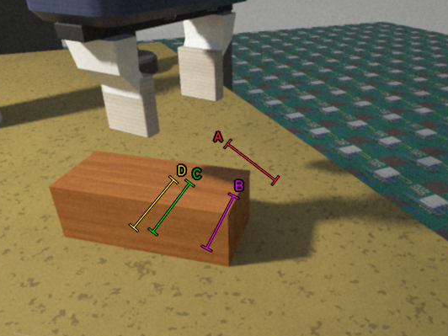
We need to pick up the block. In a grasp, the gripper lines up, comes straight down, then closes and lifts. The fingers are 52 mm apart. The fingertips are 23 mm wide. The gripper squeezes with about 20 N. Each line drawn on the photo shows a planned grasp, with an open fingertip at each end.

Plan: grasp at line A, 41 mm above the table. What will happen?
The fingers miss it, and close on air.
